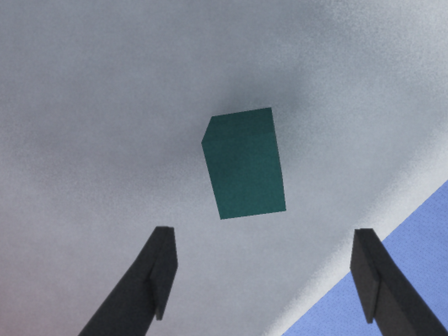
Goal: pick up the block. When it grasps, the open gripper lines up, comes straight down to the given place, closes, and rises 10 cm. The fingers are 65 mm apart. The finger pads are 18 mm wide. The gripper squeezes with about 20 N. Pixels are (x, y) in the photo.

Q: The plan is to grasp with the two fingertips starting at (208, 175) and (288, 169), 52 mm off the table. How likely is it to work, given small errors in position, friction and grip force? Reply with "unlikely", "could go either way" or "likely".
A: likely
